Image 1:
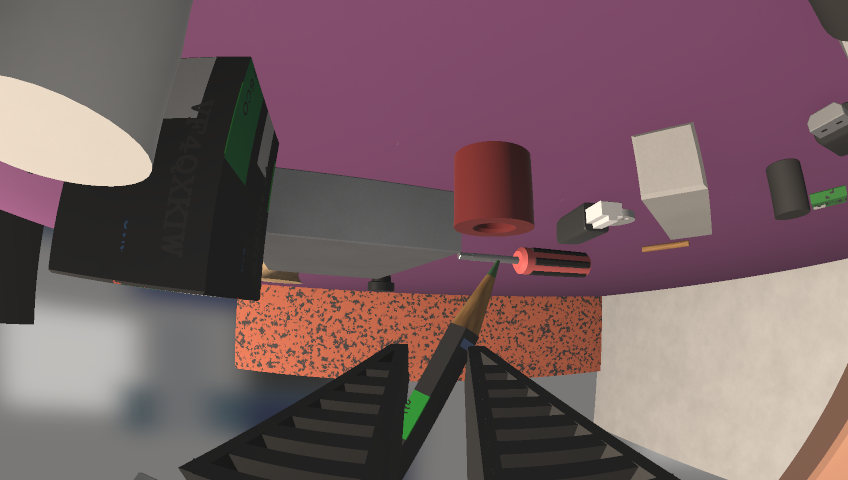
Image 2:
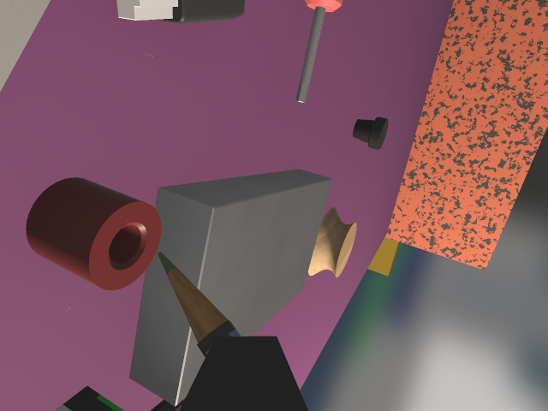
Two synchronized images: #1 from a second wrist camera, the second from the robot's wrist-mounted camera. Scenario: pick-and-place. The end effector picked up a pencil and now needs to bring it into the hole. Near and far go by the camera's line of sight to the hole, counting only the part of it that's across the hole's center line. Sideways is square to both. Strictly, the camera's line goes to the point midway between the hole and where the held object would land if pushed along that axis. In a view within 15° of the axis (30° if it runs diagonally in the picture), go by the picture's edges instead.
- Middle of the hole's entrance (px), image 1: [494, 228]
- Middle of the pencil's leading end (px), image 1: [498, 260]
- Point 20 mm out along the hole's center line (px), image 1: [494, 291]
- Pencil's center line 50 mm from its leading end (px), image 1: [424, 406]
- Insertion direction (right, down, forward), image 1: [0.03, -0.98, 0.20]
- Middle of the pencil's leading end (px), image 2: [159, 252]
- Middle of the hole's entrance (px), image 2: [128, 246]
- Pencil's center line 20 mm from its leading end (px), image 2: [201, 314]
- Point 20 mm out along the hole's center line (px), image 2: [186, 272]
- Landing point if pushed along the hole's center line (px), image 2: [130, 240]
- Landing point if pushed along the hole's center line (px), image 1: [498, 229]

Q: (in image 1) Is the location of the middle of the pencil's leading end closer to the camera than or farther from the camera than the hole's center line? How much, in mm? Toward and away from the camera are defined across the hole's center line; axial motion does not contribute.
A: Farther, 1.2 mm

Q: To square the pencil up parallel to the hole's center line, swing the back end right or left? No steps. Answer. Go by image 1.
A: Right

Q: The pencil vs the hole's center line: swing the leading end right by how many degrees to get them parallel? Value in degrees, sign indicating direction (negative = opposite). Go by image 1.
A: -23

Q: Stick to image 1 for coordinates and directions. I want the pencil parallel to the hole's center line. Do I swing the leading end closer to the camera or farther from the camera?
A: Closer
